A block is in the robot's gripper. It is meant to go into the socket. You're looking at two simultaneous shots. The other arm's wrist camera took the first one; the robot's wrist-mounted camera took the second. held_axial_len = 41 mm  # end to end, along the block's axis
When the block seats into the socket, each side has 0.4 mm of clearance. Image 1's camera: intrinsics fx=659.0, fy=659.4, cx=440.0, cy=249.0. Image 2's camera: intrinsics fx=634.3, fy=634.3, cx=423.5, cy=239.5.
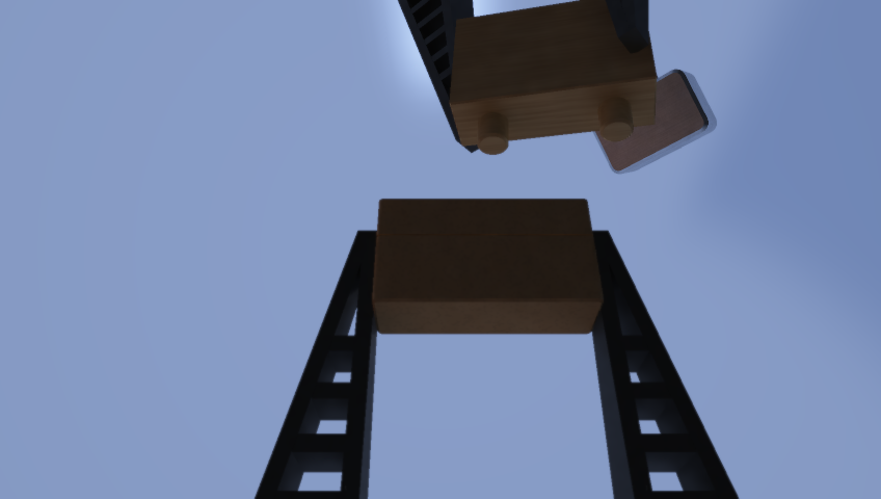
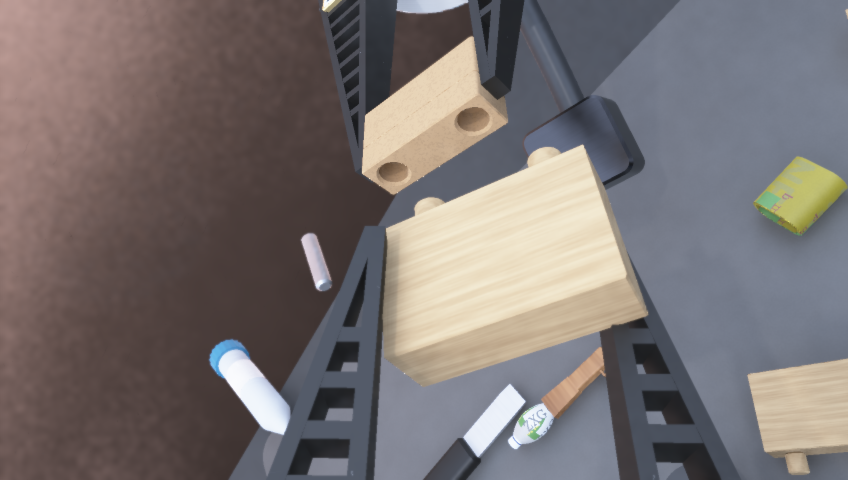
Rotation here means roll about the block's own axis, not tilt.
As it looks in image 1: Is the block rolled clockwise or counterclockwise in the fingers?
Clockwise
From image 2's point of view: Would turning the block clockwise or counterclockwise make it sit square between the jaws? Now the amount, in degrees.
Clockwise, 28 degrees
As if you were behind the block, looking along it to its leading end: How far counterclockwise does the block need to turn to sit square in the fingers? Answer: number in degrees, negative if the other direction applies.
-28
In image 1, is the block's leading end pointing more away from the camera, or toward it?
Toward
